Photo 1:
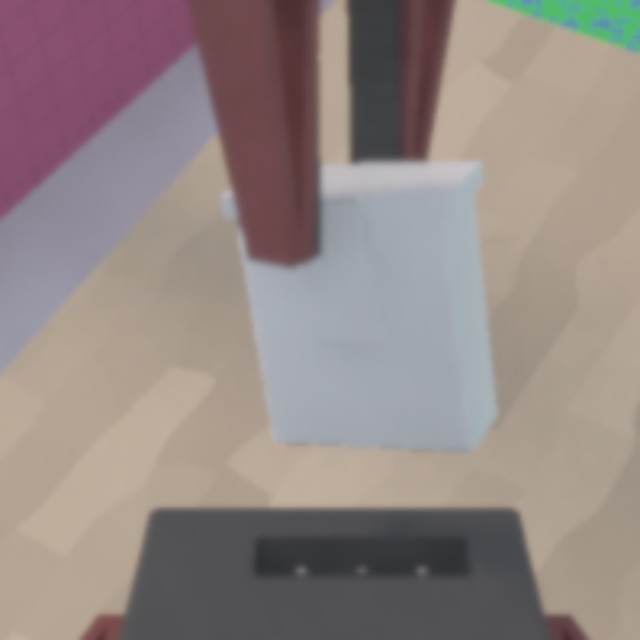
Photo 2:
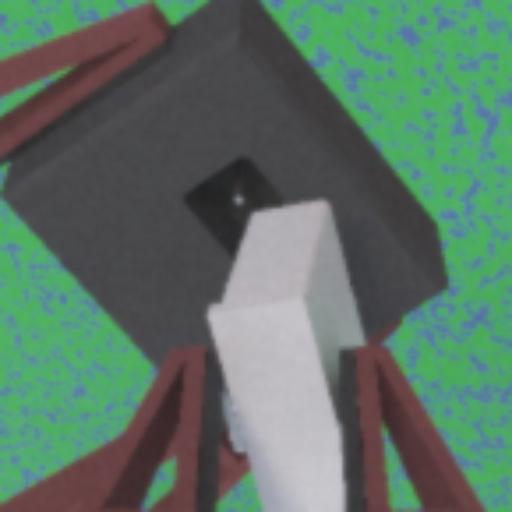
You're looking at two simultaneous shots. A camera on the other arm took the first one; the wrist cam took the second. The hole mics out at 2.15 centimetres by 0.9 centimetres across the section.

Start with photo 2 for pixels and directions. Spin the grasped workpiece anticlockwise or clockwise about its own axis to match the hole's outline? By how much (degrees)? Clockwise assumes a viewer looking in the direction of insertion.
Anticlockwise, 22°

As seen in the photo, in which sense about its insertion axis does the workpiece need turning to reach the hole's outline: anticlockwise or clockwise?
anticlockwise

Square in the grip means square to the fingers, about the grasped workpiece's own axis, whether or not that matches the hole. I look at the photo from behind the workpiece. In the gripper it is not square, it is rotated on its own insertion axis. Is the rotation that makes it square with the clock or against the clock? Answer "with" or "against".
with

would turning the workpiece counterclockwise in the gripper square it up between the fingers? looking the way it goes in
no

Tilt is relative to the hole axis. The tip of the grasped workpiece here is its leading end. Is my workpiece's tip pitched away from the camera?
Yes.

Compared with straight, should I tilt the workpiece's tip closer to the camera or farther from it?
Closer to the camera.

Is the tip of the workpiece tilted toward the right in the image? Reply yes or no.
yes

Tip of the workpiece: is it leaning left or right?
Right.

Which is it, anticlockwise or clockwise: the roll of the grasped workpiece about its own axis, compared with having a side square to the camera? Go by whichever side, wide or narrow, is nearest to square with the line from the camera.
Anticlockwise

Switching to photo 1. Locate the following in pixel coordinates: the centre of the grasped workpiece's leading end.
(384, 429)

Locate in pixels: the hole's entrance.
(361, 556)

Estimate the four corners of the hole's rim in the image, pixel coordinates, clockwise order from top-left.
(255, 536), (466, 536), (473, 577), (251, 577)

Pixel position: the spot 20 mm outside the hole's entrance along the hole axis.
(363, 365)

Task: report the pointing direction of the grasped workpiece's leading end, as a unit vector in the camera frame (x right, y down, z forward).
[0.14, 0.89, 0.43]

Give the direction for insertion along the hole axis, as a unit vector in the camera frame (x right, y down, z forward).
[0.00, 0.92, 0.38]

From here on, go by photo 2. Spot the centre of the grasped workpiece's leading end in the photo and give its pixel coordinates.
(312, 295)

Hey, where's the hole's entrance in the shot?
(270, 244)

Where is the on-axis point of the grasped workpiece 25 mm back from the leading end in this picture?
(285, 411)

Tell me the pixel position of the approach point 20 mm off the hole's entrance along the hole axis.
(271, 339)

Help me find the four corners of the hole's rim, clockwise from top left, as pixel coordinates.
(179, 197), (245, 153), (360, 291), (295, 332)

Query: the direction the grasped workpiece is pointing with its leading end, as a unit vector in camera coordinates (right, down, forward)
[0.13, -0.36, 0.92]

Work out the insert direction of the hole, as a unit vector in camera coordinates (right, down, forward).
[0.01, -0.44, 0.90]

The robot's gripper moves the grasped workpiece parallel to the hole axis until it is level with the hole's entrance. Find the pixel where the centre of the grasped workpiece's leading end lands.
(309, 241)

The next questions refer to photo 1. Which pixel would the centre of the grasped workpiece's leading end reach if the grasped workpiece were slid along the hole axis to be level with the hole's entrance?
(383, 539)
